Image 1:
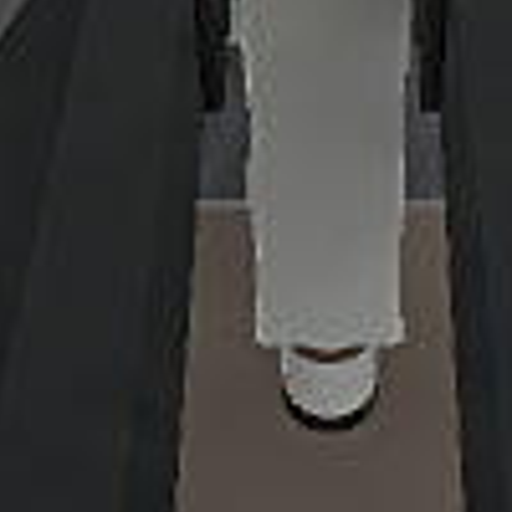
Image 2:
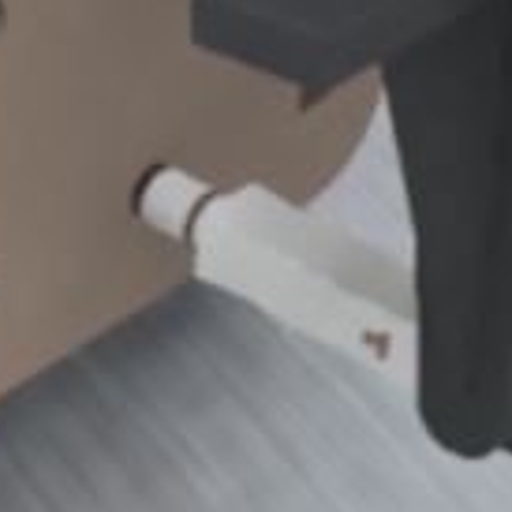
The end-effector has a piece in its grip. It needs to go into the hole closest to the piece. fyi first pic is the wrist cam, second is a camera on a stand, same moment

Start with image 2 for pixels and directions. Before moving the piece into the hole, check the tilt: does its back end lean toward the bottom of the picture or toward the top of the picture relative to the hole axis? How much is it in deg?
0.2 degrees up
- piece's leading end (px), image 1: [329, 377]
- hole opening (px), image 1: [329, 390]
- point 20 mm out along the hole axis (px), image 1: [329, 203]
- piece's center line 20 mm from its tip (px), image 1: [327, 187]
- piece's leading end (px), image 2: [159, 195]
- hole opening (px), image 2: [149, 189]
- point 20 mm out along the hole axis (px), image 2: [286, 261]
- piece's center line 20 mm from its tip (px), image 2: [297, 267]
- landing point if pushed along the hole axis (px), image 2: [149, 190]
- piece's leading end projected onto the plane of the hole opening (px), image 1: [329, 390]

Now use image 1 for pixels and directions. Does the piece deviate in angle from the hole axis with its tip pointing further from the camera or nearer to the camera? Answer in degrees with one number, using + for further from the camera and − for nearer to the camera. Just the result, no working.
0.0

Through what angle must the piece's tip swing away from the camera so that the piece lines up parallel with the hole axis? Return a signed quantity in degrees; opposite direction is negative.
0.0
